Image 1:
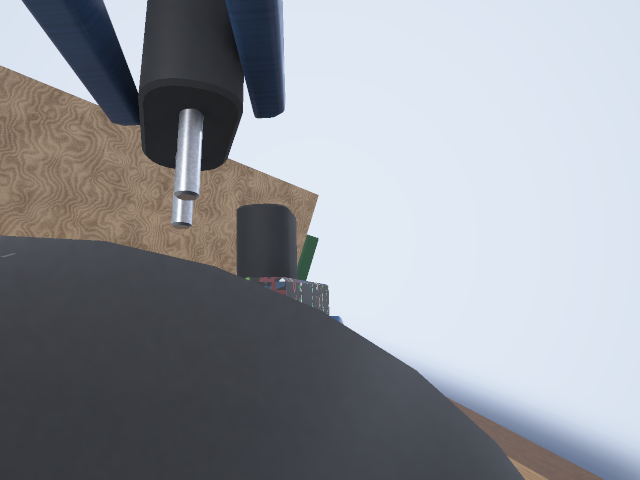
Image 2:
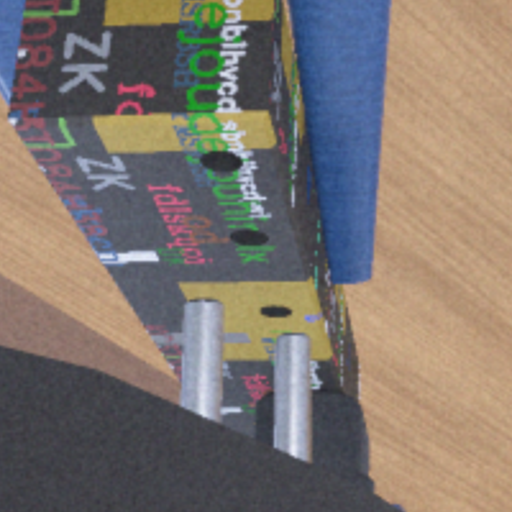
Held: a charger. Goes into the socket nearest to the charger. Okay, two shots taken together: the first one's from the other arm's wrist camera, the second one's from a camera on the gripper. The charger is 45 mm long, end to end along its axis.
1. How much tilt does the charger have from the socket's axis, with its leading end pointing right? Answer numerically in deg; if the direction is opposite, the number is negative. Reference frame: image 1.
-3

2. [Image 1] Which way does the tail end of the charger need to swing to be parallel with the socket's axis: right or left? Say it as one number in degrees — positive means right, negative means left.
-3

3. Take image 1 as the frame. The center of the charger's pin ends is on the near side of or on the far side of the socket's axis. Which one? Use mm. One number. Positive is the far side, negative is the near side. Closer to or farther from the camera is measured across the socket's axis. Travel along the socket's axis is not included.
+4

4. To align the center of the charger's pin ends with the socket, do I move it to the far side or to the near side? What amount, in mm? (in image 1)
near side, 4 mm

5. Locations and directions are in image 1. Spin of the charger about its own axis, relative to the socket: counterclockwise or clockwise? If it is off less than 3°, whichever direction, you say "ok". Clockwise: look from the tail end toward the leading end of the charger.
counterclockwise

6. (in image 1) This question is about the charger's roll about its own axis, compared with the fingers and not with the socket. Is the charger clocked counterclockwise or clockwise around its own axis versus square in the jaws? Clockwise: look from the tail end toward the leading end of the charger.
counterclockwise

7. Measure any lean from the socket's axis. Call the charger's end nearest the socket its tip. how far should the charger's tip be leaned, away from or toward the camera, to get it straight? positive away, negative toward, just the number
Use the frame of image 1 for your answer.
+8°

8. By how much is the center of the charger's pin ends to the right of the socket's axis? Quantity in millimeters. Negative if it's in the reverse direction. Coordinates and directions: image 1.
-1

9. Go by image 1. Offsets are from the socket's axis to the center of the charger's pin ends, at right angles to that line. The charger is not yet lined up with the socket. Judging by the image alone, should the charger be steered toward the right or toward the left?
Toward the right
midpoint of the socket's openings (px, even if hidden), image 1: (188, 282)
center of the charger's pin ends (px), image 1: (183, 213)
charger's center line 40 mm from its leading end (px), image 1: (194, 42)
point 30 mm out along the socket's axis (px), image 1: (188, 128)
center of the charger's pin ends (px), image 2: (251, 319)
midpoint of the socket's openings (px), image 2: (236, 202)
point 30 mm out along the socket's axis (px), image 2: (221, 450)
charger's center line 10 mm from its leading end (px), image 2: (250, 405)
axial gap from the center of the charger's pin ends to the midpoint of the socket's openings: 14 mm
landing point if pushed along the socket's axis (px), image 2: (257, 213)
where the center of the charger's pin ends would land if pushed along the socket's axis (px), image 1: (183, 282)

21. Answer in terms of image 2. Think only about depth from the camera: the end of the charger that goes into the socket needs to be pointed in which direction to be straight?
Away from the camera

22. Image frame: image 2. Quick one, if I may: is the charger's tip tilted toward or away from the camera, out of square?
Toward
